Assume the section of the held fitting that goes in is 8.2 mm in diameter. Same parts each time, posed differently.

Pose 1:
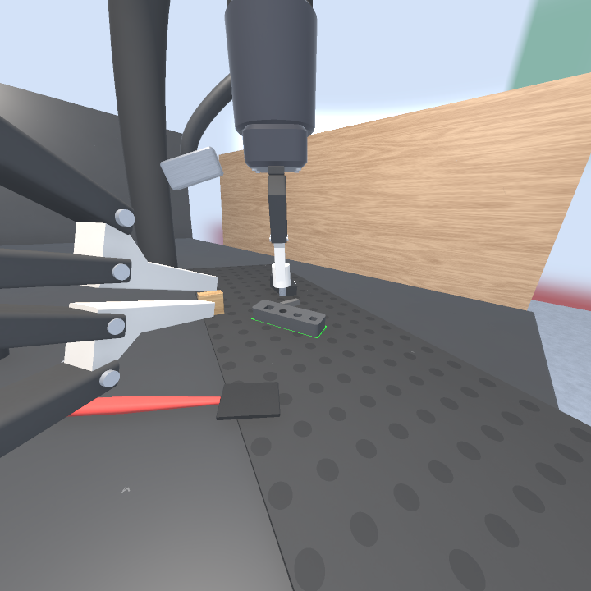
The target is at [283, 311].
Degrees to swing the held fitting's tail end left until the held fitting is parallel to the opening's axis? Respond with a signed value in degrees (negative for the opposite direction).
-2
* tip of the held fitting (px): [282, 295]
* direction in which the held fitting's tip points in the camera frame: [0.04, 0.91, 0.42]
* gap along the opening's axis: 11 mm

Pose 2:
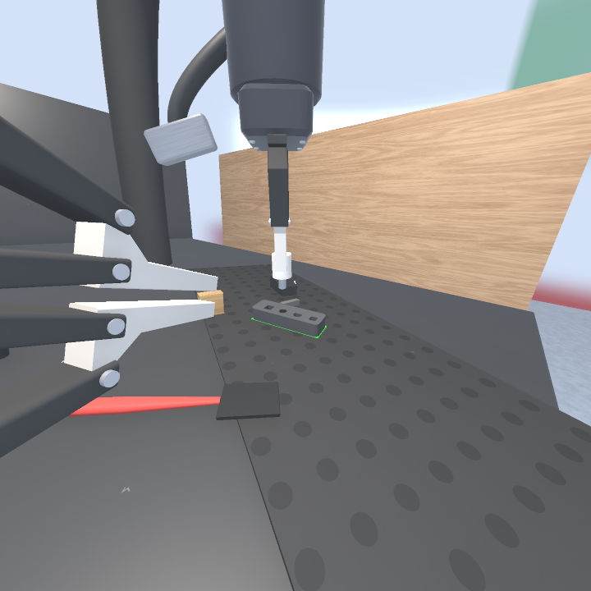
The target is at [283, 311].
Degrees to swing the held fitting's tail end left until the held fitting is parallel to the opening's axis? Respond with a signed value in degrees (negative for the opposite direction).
0
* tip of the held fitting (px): [282, 287]
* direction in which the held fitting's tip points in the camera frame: [0.00, 0.91, 0.42]
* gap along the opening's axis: 30 mm

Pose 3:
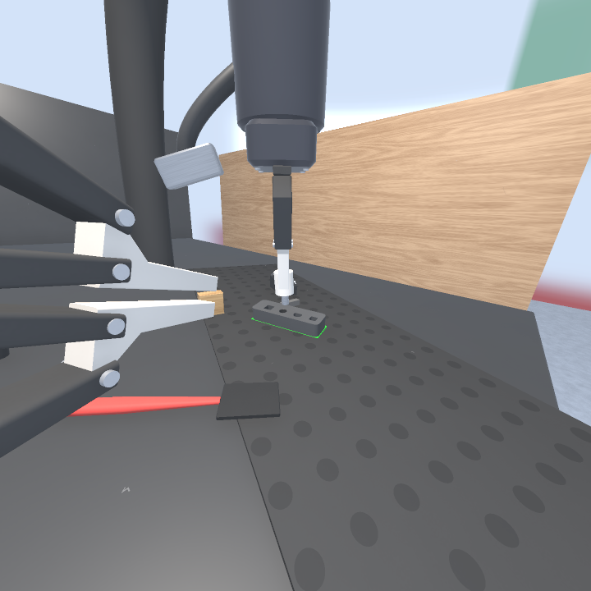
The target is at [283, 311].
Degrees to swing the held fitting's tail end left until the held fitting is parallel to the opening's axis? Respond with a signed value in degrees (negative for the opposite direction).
-2
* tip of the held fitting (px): [285, 303]
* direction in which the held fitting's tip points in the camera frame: [0.04, 0.92, 0.39]
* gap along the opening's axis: 10 mm

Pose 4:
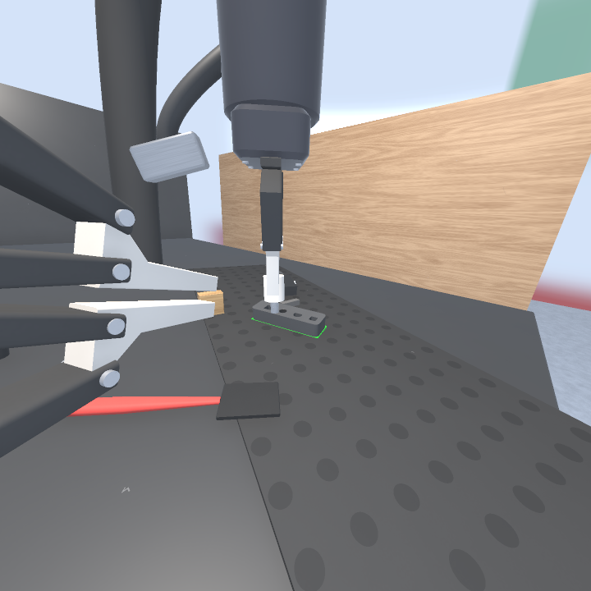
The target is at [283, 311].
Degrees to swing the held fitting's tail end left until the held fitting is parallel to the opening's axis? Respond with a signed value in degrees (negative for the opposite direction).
0
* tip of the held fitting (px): [274, 312]
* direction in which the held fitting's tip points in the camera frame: [0.01, 0.97, 0.25]
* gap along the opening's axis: 13 mm

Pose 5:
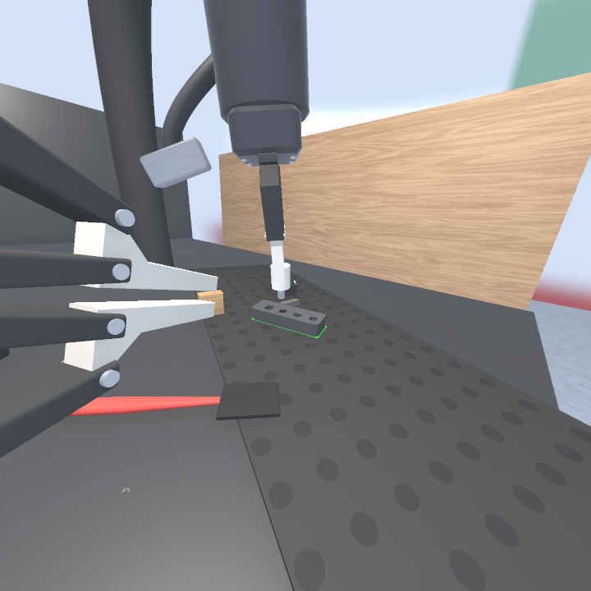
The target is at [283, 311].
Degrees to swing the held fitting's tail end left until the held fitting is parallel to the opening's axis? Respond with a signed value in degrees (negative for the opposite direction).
0
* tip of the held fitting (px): [281, 297]
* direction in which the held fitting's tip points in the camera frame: [0.00, 0.89, 0.46]
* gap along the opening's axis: 17 mm
